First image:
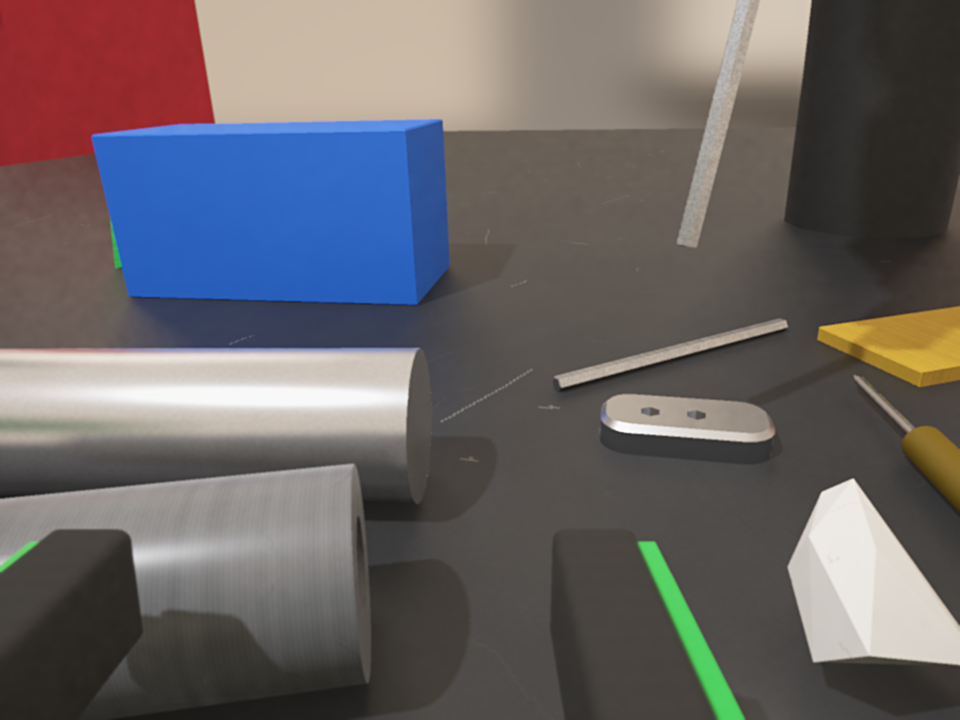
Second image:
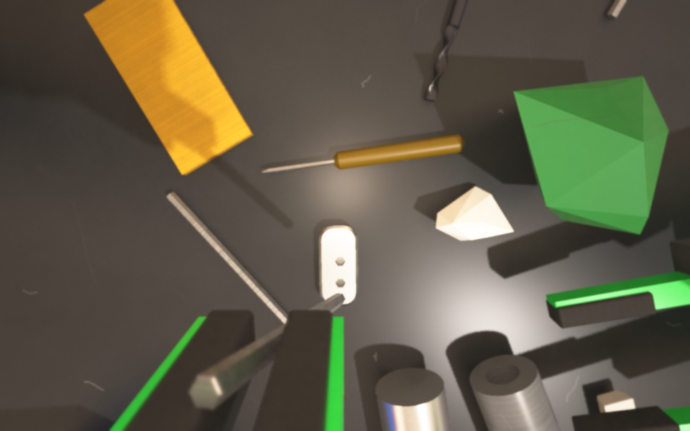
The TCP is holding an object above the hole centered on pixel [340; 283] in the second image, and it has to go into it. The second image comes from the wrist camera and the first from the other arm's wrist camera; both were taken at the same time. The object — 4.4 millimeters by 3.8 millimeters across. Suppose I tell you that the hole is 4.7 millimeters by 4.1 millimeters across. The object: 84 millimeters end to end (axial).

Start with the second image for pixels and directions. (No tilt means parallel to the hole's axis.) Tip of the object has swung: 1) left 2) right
2
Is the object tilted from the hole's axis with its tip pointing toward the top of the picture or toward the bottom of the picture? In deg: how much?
down, 10 degrees
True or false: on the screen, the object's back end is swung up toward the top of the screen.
True
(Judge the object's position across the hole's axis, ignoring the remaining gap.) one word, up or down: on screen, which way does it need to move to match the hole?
down
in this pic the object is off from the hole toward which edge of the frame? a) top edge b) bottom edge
a
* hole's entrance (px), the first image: (650, 411)
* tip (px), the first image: (686, 246)
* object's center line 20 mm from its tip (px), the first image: (712, 142)
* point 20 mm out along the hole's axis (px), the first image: (656, 326)
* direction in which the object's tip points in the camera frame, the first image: [-0.18, 0.95, 0.24]
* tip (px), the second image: (339, 298)
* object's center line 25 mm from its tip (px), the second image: (322, 310)
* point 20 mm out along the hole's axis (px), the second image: (339, 296)
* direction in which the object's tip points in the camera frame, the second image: [0.18, 0.09, 0.98]
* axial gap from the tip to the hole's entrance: 37.0 mm
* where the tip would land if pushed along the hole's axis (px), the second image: (340, 273)
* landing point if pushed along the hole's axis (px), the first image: (671, 413)
